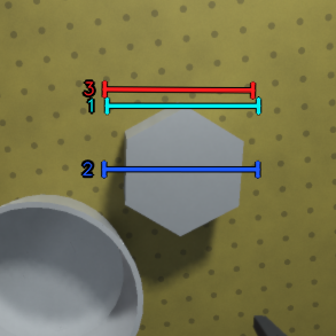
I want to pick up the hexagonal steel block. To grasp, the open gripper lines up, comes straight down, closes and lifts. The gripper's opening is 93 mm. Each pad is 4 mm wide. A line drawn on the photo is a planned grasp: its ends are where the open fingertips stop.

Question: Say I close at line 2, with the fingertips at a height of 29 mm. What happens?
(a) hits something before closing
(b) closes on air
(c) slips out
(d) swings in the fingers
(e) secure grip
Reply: e
